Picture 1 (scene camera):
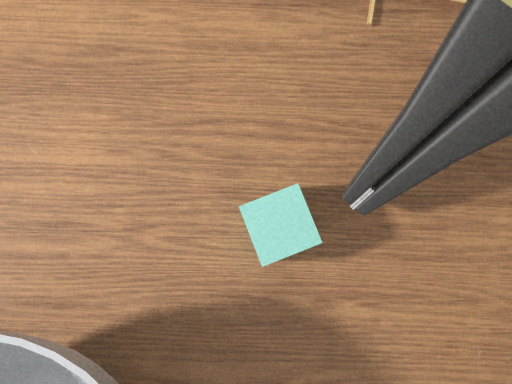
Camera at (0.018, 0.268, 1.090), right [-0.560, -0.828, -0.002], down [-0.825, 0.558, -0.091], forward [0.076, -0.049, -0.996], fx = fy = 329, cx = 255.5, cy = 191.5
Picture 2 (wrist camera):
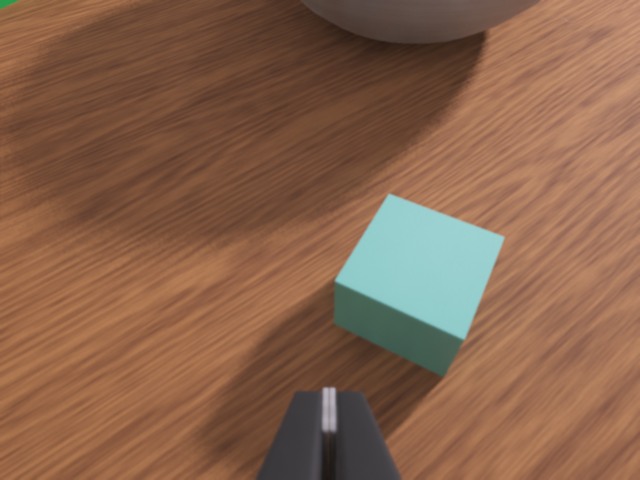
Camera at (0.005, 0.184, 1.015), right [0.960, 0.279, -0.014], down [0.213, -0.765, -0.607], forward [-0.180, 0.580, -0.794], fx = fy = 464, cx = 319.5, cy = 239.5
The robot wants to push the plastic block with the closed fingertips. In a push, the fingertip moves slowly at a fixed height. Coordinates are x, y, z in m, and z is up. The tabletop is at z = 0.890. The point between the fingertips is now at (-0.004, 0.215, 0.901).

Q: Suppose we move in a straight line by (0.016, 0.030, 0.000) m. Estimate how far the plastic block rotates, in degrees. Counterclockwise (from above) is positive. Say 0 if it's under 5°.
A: 21

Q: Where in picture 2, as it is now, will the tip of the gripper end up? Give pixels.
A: (418, 327)

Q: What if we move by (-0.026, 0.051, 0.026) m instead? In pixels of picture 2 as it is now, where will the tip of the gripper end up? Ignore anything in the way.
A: (287, 175)

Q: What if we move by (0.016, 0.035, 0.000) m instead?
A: (419, 311)

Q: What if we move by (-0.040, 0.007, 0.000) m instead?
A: (188, 350)

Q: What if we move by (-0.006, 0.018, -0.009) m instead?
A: (324, 362)

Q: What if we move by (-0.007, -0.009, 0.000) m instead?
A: (289, 452)
